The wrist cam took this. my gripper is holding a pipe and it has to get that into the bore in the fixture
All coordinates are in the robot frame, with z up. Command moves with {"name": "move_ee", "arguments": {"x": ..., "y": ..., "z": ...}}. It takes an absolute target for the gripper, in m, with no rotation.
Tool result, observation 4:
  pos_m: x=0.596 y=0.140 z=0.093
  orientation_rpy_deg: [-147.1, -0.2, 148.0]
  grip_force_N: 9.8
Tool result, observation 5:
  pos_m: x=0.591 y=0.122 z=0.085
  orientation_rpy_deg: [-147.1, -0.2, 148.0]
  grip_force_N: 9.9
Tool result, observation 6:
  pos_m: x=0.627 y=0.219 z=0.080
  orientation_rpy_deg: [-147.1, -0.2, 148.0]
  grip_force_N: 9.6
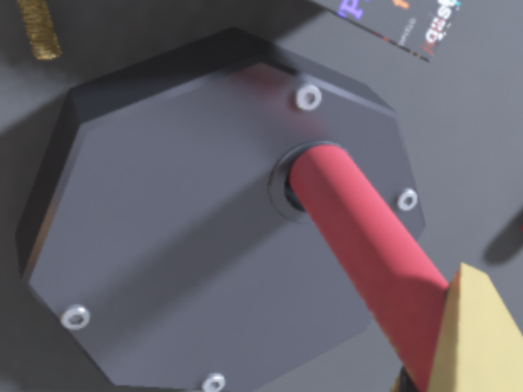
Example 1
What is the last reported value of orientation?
[-147.1, -0.2, 148.0]
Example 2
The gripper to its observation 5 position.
{"name": "move_ee", "arguments": {"x": 0.591, "y": 0.122, "z": 0.085}}
